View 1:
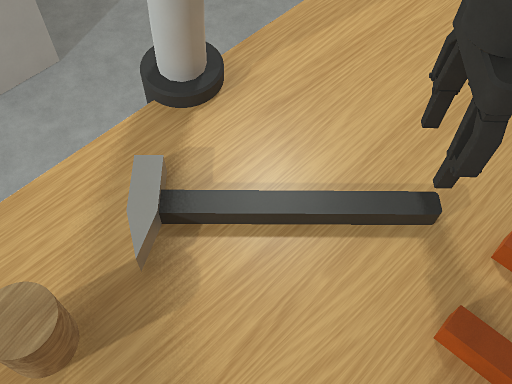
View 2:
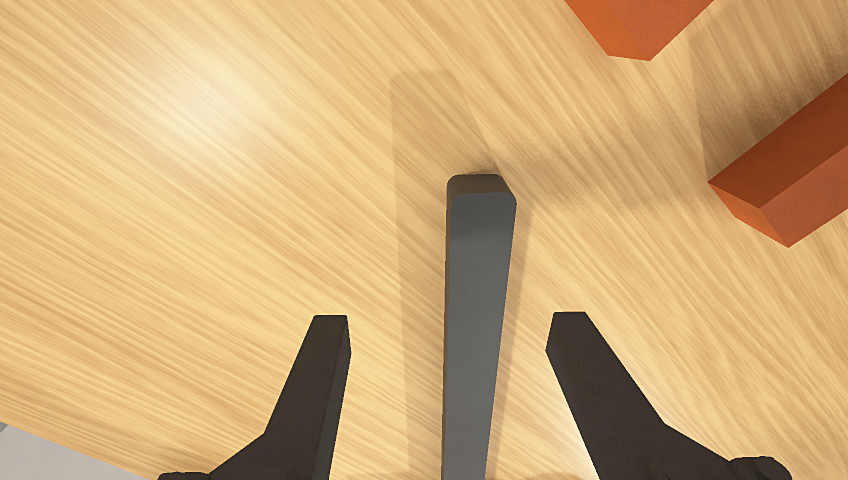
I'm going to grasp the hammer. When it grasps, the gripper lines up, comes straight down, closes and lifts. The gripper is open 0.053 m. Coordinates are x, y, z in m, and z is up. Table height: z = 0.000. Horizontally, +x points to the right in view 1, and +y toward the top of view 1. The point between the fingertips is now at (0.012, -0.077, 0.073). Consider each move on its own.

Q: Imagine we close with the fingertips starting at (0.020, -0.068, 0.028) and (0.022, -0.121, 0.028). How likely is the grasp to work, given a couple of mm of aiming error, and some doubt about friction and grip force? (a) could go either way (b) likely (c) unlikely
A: c

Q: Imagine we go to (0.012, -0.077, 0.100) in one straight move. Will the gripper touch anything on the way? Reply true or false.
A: false
